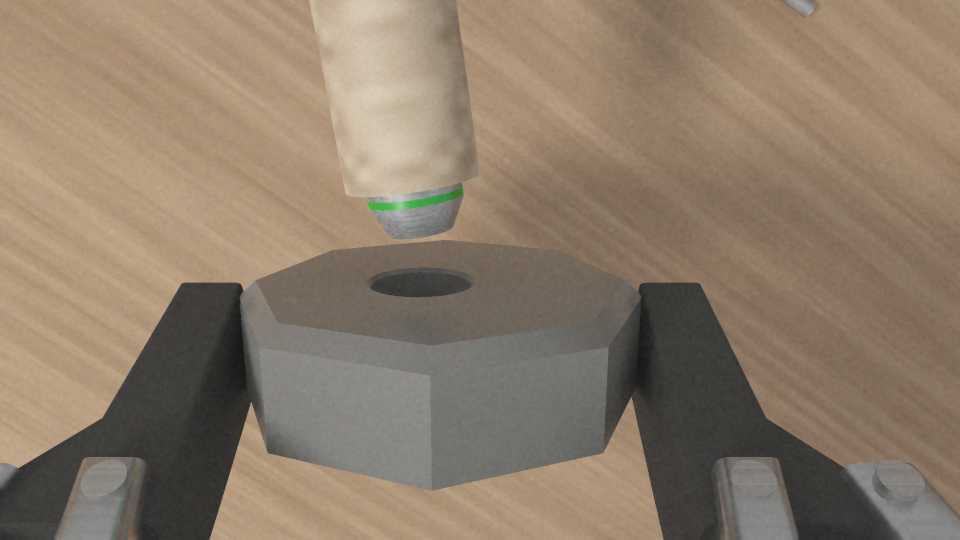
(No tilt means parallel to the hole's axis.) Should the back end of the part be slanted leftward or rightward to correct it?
It should be slanted rightward.
